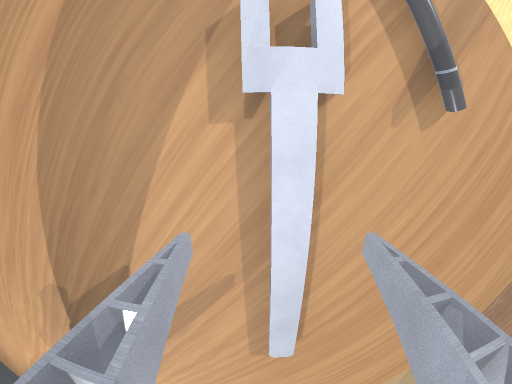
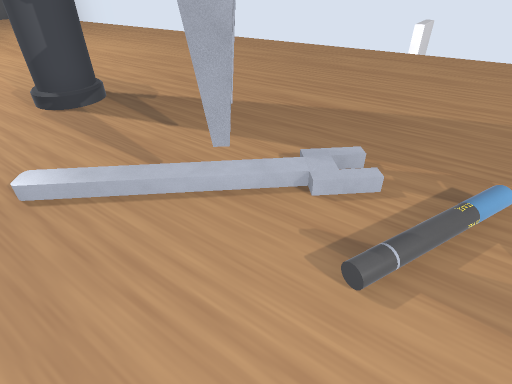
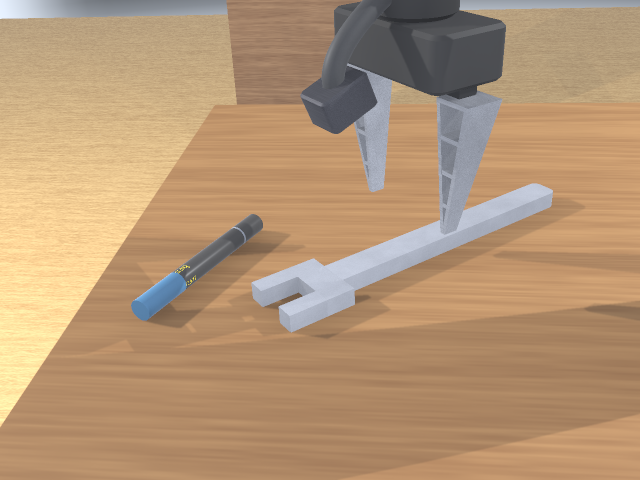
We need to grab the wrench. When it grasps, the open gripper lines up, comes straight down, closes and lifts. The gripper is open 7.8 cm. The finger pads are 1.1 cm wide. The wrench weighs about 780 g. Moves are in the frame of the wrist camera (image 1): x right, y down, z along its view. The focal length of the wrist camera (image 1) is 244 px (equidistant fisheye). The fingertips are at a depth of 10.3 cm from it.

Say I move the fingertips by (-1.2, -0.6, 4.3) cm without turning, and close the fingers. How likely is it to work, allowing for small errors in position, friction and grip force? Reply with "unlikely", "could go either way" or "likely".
likely

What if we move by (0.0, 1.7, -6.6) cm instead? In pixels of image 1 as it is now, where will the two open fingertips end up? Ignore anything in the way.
(126, 371) and (453, 351)
